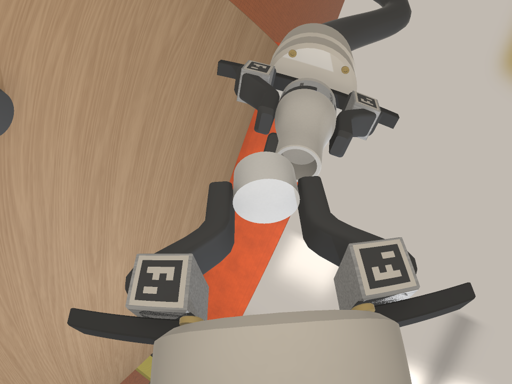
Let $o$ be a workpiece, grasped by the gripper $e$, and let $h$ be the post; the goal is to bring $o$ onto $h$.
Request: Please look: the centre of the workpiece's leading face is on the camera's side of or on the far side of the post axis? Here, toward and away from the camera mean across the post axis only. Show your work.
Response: Leading end at [264, 175], post at [297, 165]
Gap along the axis ≈ 7.9 mm
Pushed straight on, it lands at [268, 162]
Its miss has a component of 4.7 px away from the camera
Scale that way ≈ 1.82 px/mm
Offset = 4.7 / 1.82 = 2.6 mm
Final answer: Far side
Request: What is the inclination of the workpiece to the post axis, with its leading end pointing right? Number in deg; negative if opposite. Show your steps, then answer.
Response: Leading end at [264, 175]
10 mm back along its center line: [265, 193]
If it were straight, that would be at [258, 193]
The difference has a component of 7.1 px right
At about 2.69 px/mm, that's 7.1 / 2.69 = 2.6 mm
Its tail end leans asin(2.6 / 10) = 15° that way, so its leading end points left
Final answer: -15
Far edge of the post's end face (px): [292, 181]
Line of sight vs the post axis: 41°
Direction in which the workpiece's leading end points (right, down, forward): [-0.04, -0.72, 0.69]
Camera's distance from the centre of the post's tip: 11.0 cm
